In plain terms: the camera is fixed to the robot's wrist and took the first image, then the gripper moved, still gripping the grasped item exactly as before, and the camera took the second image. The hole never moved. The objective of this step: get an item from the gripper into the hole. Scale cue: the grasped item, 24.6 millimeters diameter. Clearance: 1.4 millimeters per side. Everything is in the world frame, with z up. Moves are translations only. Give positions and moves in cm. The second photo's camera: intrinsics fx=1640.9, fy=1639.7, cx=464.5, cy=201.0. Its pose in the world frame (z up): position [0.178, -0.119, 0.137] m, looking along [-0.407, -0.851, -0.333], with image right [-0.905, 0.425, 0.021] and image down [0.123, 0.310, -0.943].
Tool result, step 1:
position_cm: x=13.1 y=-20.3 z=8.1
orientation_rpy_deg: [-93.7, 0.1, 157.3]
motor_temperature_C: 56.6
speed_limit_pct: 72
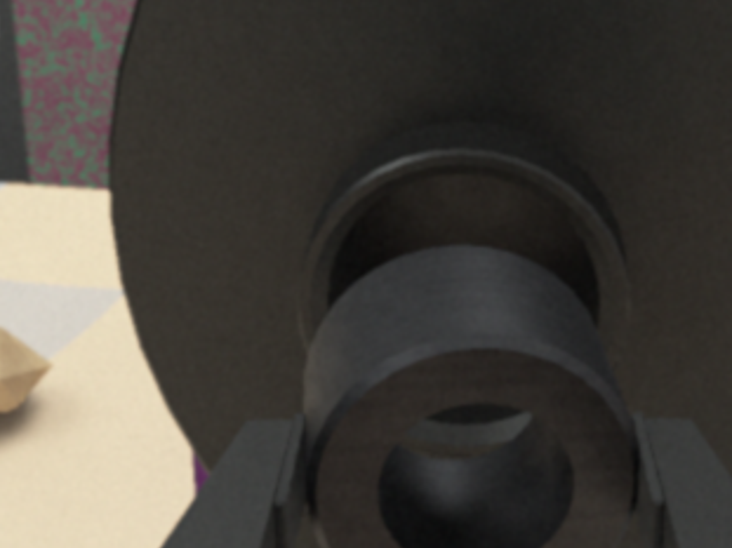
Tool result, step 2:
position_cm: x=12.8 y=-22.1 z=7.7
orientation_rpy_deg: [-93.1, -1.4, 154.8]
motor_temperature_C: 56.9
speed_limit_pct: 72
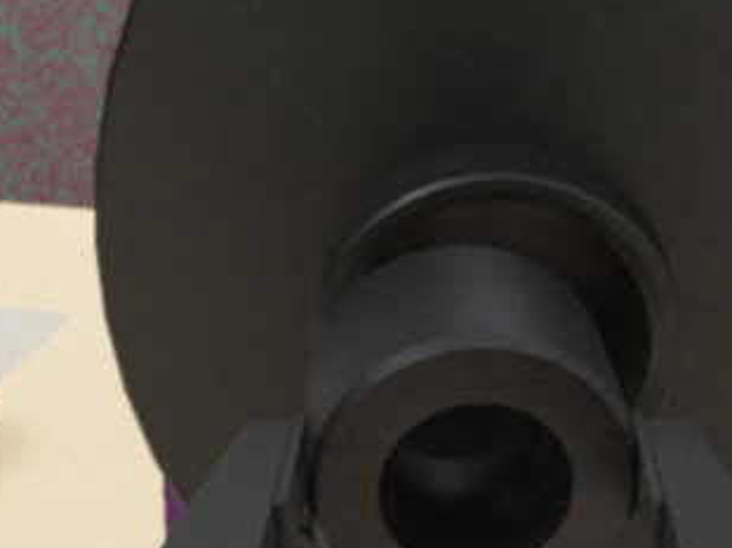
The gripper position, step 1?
x=13.1 y=-20.3 z=8.1

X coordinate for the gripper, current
12.8 cm
